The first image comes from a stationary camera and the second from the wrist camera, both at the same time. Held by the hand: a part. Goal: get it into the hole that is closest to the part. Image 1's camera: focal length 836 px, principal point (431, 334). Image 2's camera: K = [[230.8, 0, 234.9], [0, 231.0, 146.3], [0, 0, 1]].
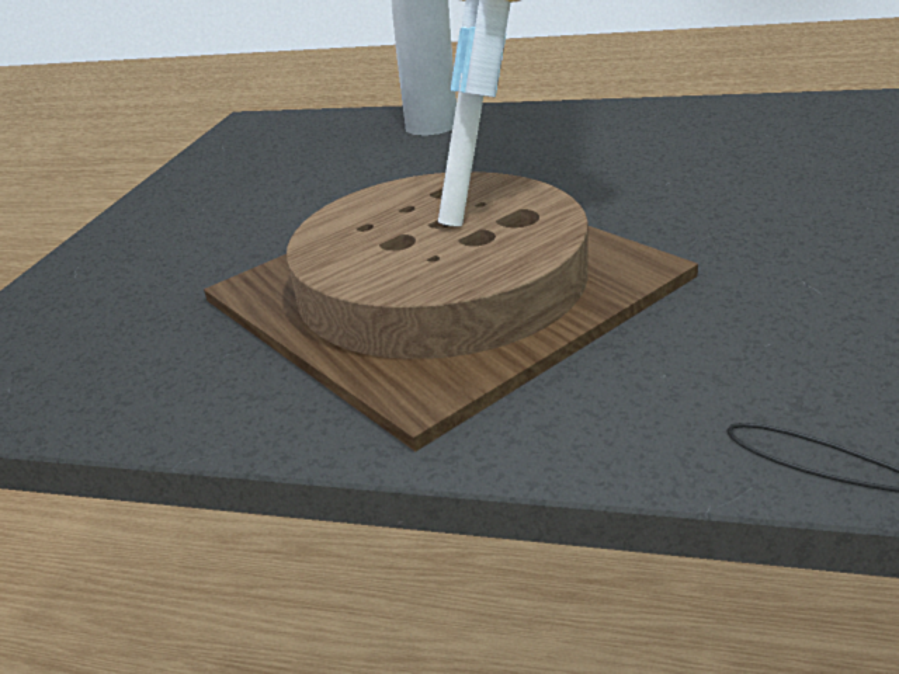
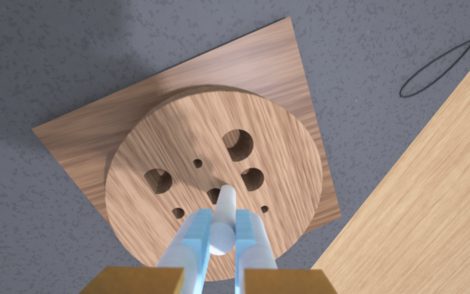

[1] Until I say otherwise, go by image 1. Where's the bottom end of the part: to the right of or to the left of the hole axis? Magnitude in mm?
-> right, 7 mm

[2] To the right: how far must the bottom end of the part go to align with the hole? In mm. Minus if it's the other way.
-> -7

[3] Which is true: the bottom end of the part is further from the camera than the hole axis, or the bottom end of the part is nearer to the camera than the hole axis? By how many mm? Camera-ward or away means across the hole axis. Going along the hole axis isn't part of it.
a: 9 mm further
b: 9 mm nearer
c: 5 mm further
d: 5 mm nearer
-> b

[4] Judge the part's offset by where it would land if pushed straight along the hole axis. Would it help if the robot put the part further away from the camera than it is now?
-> Yes

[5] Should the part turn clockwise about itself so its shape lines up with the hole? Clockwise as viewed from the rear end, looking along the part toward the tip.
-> no

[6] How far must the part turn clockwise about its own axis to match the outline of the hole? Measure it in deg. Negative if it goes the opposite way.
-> -24

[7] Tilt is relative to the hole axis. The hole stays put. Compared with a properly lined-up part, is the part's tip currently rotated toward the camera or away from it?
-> The tip is rotated 16° toward the camera.
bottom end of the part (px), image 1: (450, 223)
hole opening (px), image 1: (440, 222)
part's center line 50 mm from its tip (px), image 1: (462, 149)
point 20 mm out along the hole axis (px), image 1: (437, 196)
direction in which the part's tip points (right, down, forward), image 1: [-0.15, 0.95, 0.28]
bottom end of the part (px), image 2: (226, 193)
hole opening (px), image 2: (214, 196)
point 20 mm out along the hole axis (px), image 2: (217, 209)
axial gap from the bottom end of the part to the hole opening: 3 mm
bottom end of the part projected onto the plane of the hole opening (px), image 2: (226, 191)
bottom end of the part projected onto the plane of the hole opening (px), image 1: (450, 227)
